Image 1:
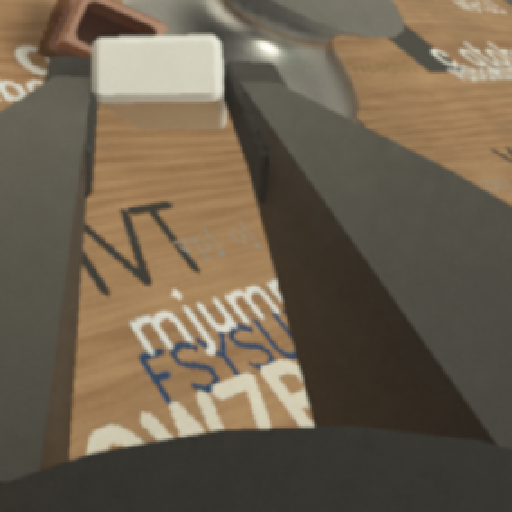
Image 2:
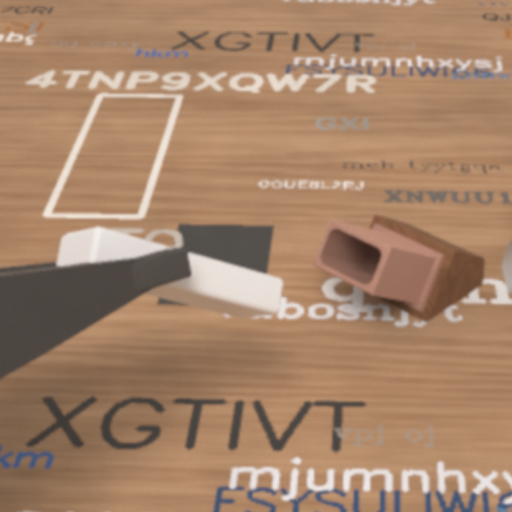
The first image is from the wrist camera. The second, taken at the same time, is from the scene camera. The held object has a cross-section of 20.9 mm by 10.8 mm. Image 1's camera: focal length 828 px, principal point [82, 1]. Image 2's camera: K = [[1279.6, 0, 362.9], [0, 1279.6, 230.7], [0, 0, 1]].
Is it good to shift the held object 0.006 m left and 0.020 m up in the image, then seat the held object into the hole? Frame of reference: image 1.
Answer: No. Tilt the held object's rear end 16 degrees right and 8 degrees down in the image, pivoting on its leading end. Turn it 23 degrees clockwise, as seen from its rear end. Then make that move, and guide it straight in.
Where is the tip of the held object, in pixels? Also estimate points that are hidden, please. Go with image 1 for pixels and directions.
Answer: [179, 106]
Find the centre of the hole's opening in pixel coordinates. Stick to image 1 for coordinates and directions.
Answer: [116, 33]
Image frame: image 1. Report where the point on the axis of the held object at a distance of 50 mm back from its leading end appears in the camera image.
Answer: [161, 77]
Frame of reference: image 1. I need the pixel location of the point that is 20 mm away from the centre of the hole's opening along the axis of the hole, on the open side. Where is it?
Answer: [127, 29]
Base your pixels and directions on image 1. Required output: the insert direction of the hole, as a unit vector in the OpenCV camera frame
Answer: [-0.11, 0.09, 0.99]
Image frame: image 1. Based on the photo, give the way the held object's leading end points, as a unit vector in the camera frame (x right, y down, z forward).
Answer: [0.18, 0.22, 0.96]
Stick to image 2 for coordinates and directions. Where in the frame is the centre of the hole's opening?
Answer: [350, 256]
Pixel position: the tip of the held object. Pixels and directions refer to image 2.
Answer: [262, 299]
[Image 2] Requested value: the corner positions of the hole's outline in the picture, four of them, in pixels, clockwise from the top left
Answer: [332, 225], [384, 250], [369, 287], [318, 261]
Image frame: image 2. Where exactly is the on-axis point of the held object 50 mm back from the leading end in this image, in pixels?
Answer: [112, 259]
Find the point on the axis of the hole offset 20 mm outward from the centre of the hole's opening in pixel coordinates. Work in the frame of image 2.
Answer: [315, 248]
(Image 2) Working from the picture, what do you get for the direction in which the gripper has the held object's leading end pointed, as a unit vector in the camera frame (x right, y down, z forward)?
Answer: [0.76, 0.25, 0.60]
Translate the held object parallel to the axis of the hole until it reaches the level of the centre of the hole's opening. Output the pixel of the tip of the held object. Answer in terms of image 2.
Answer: [364, 315]
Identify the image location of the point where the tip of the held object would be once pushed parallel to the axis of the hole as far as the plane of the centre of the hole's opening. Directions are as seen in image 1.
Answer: [138, 100]
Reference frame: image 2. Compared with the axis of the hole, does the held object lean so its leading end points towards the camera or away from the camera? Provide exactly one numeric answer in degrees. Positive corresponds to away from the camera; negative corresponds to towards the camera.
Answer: -18
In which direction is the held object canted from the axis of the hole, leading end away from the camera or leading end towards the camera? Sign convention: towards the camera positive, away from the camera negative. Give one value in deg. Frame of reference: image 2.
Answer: 18
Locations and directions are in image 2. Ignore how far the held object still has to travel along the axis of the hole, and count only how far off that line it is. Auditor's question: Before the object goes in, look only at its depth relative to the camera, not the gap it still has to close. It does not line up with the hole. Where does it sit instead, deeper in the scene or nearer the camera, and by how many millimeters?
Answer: Nearer the camera, 10 mm
